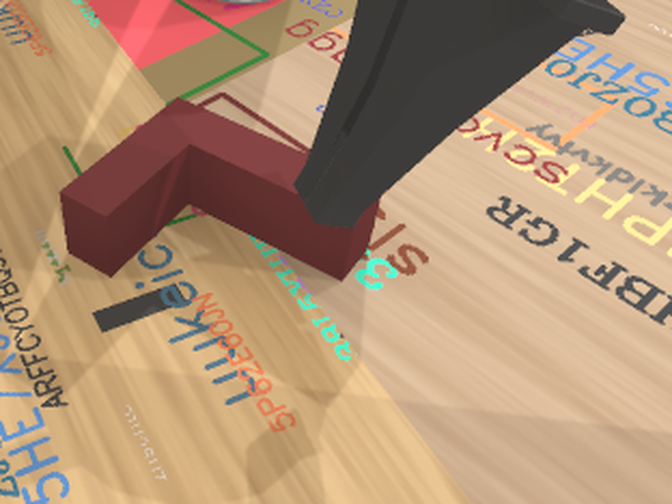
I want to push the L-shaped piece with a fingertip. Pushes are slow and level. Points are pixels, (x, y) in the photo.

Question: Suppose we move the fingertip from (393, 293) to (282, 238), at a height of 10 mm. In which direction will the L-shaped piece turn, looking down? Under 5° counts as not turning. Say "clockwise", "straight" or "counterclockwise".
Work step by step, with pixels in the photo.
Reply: In the photo, it goes mostly left.
The center of mass is at (212, 189). Projected to the push's height, it's at (211, 200).
The push's line passes through the center of mass.
Pushing left, through the center of mass, slides it with almost no turn.
Answer: straight
